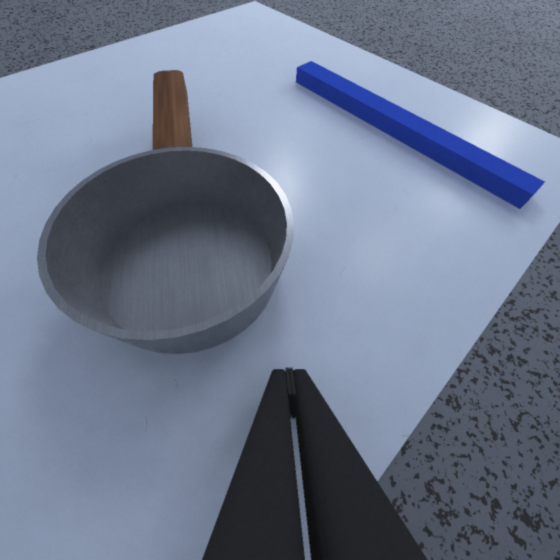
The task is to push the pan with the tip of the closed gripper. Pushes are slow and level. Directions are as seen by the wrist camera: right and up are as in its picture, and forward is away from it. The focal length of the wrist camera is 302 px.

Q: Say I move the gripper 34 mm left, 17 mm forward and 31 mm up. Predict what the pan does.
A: It slides along with almost no turn.
